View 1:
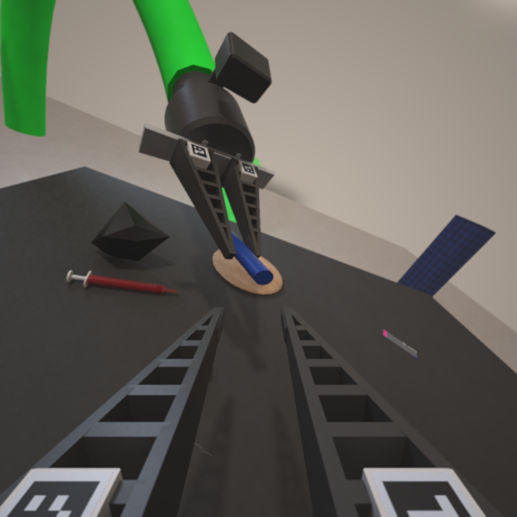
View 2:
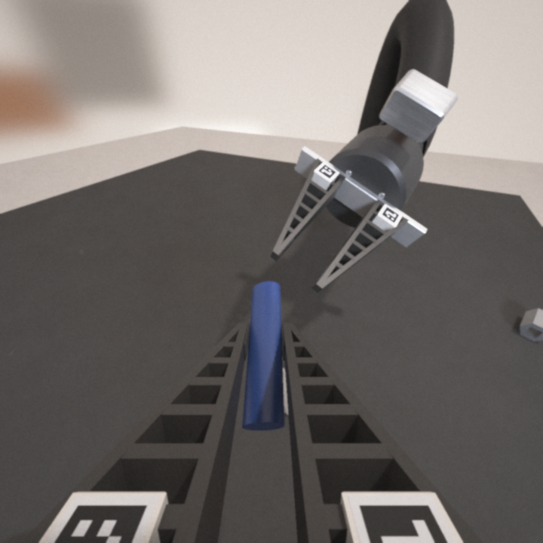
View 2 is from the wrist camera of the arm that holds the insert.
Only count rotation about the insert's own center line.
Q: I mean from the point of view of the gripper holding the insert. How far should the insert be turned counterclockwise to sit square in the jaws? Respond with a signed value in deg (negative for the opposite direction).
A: -17

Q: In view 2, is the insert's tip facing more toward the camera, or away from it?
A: away

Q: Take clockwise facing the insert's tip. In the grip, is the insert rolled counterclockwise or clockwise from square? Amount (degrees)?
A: clockwise, 17°
